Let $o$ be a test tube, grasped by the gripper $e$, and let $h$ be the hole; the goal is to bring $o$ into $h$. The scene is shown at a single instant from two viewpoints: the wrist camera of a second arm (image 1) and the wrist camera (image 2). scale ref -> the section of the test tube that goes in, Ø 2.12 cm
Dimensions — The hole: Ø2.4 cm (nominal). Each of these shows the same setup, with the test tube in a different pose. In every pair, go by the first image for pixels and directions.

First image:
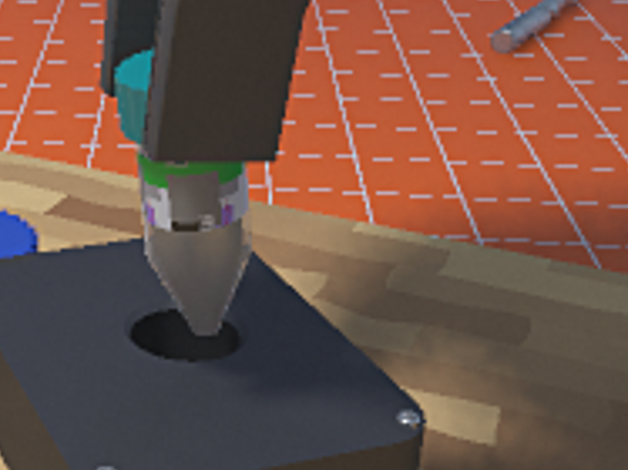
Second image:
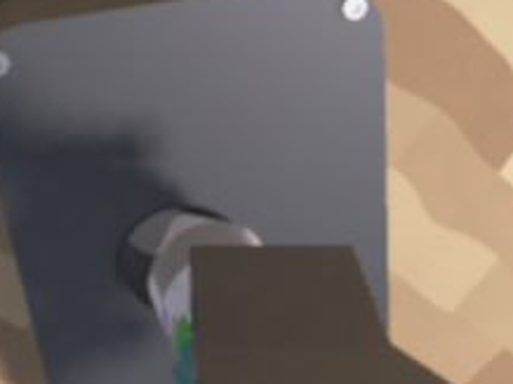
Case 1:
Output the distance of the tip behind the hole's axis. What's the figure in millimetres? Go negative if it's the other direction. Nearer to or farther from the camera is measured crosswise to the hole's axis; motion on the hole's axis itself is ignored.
-11

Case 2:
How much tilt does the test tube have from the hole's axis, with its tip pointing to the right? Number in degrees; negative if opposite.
7
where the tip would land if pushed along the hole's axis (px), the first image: (203, 357)

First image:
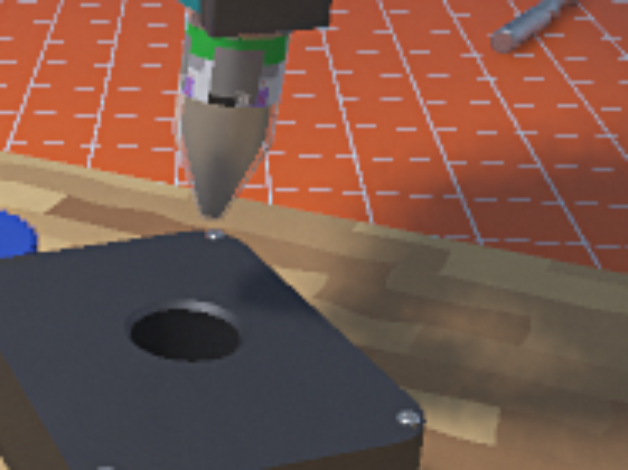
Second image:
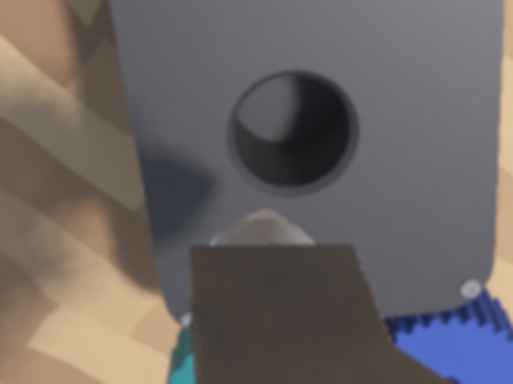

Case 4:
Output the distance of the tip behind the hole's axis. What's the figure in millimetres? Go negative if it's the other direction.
9

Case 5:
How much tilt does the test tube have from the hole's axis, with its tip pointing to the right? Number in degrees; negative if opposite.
-4
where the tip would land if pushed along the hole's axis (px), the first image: (204, 311)
